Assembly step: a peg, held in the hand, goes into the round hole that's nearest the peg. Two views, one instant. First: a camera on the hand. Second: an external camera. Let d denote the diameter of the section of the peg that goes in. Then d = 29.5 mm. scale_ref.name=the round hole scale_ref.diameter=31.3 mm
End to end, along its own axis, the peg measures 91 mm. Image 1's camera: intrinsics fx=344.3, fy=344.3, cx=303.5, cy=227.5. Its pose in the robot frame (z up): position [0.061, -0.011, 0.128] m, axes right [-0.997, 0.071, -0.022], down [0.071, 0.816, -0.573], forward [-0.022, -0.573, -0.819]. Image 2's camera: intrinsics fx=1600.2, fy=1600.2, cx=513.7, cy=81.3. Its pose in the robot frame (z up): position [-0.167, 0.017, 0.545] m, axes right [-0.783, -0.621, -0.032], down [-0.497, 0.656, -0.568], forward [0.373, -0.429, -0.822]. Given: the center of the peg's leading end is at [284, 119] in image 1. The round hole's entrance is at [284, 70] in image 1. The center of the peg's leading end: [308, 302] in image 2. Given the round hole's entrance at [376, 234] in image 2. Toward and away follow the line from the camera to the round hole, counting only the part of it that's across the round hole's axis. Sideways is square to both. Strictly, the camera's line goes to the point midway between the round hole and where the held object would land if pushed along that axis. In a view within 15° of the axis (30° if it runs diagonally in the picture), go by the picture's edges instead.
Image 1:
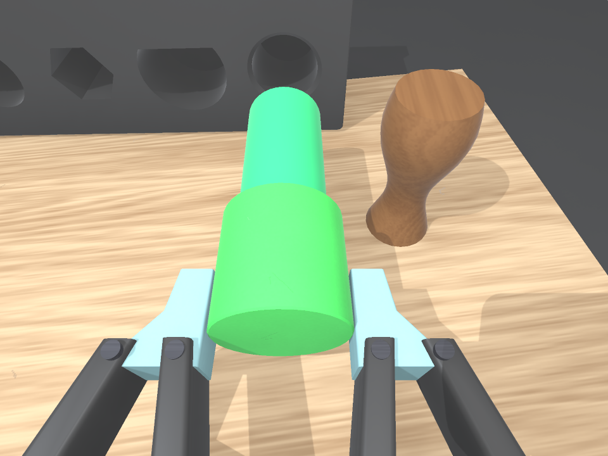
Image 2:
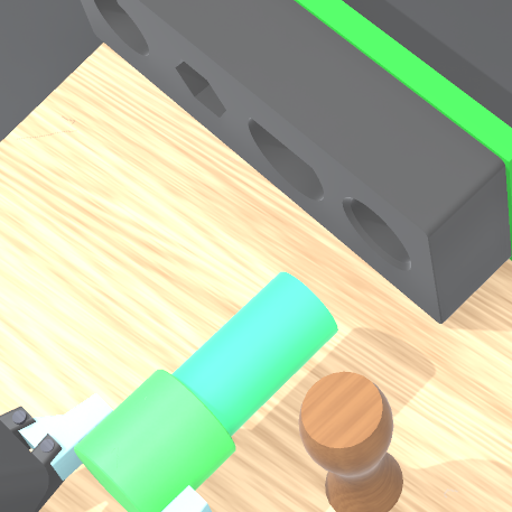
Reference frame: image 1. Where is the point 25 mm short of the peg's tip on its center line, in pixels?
[284, 161]
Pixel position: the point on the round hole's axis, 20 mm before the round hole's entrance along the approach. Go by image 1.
[283, 96]
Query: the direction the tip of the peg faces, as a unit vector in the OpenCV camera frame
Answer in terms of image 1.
[-0.02, -0.82, 0.58]
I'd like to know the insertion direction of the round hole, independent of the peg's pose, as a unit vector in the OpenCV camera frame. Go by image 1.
[0.00, -0.82, 0.57]
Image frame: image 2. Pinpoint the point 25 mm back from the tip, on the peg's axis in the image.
[257, 351]
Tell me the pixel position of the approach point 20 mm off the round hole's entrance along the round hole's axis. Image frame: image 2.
[337, 270]
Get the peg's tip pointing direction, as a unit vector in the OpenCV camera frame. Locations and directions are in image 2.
[0.66, -0.63, 0.42]
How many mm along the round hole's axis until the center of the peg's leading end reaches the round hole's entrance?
35.4 mm
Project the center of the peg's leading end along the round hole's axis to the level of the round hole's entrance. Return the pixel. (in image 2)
[379, 236]
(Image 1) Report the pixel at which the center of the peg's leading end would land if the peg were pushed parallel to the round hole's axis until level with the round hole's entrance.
[287, 71]
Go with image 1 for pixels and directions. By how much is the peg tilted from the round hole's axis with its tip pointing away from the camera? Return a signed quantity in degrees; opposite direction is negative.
0
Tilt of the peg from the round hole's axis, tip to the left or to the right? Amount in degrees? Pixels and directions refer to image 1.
Left, 1°
